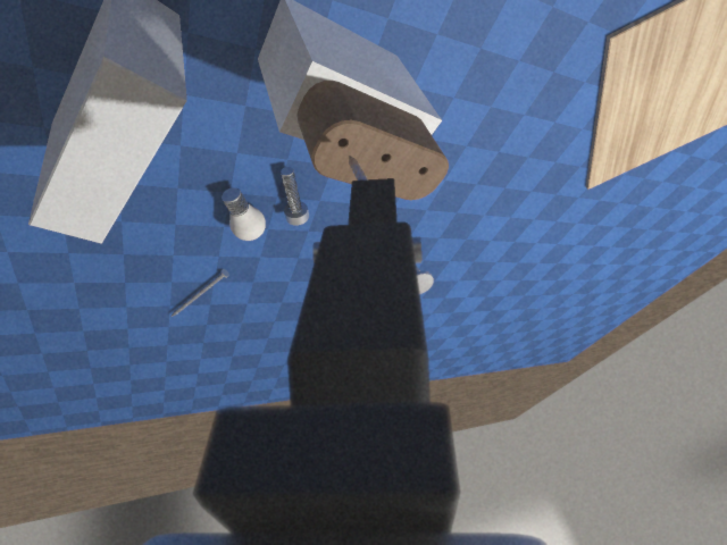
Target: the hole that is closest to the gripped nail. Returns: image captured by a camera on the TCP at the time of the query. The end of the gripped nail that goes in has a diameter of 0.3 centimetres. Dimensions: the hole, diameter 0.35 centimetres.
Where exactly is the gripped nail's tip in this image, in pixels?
[349, 156]
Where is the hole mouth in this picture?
[343, 143]
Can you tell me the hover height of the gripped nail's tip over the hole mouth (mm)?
7
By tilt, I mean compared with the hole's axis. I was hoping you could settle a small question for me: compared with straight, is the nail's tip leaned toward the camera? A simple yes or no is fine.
No
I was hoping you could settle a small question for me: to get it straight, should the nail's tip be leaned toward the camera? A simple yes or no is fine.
Yes
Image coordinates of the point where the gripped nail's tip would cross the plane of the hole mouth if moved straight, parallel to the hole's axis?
[343, 143]
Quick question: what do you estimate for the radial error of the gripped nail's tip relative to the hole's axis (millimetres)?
0
